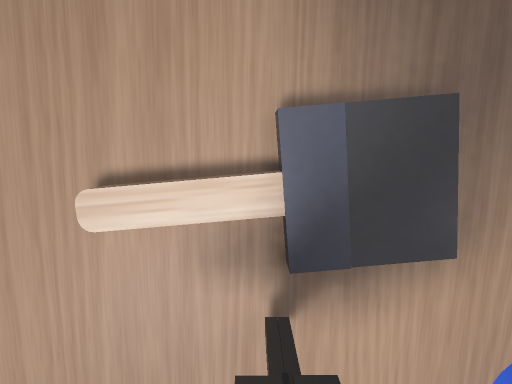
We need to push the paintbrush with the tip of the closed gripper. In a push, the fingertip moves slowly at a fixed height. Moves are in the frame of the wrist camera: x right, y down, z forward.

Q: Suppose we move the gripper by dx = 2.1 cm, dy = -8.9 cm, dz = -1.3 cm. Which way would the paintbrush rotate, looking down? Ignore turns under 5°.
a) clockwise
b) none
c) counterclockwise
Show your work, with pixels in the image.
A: The push goes from (276, 326) to (331, 122).
In the image, it goes mostly up.
The center of mass is at (308, 189).
The push's line passes through the center of mass.
Pushing up, through the center of mass, slides it with almost no turn.
Answer: b

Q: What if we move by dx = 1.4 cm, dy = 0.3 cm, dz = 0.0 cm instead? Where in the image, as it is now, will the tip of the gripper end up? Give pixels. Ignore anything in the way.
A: (308, 331)

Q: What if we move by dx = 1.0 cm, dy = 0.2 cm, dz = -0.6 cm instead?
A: (301, 337)

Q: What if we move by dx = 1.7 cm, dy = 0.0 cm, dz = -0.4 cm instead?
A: (316, 330)

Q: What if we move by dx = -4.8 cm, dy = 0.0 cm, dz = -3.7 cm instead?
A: (135, 381)
